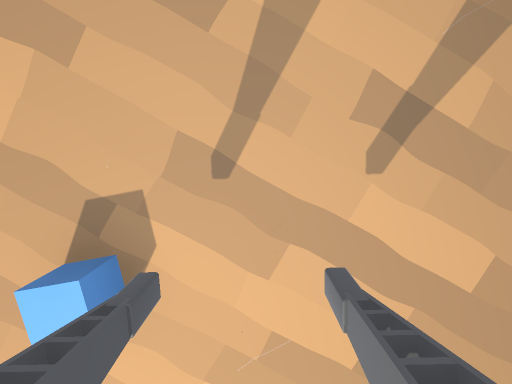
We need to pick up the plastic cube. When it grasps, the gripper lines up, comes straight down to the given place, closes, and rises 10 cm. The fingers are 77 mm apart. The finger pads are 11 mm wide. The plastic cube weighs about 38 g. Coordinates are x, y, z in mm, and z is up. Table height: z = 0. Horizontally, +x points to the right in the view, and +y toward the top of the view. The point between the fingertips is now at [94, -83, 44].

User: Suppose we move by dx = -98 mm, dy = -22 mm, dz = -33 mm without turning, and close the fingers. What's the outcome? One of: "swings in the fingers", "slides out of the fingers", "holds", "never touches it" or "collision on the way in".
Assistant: holds

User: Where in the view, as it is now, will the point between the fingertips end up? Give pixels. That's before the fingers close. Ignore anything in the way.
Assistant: [85, 290]
